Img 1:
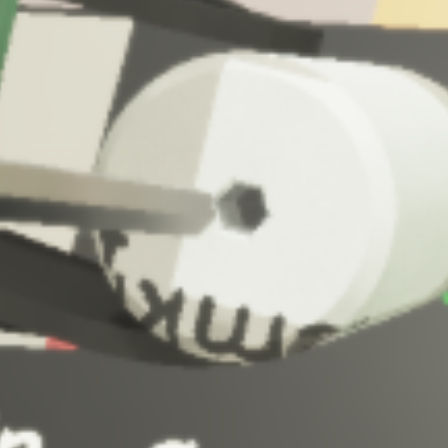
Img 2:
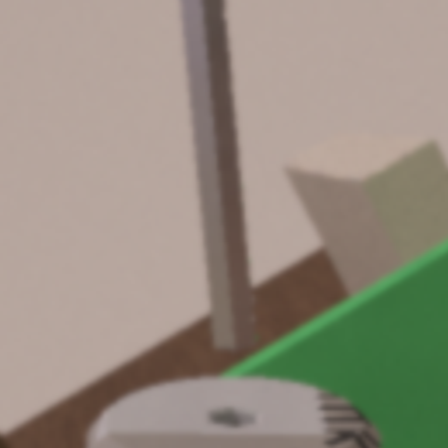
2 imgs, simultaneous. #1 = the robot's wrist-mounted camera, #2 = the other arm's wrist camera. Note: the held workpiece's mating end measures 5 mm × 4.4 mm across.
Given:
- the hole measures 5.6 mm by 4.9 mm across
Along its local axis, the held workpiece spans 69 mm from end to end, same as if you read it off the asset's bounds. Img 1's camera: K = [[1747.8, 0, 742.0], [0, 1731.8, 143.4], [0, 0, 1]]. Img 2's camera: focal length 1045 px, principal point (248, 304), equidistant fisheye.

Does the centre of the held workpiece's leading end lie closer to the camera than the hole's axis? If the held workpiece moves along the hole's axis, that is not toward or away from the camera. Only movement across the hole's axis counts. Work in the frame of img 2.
yes
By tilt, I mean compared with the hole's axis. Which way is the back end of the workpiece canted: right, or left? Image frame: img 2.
It's canted left.
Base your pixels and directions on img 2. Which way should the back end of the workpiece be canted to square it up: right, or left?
It should be canted right.
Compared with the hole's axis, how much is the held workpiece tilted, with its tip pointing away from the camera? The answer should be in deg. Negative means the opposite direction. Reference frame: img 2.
1
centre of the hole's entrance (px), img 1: (240, 210)
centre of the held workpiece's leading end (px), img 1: (193, 212)
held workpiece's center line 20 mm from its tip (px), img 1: (101, 201)
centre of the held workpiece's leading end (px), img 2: (235, 343)
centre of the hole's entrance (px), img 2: (234, 416)
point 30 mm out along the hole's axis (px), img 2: (236, 139)
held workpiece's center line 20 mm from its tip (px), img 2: (217, 154)
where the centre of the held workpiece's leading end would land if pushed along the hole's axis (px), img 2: (235, 420)
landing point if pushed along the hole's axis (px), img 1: (227, 207)
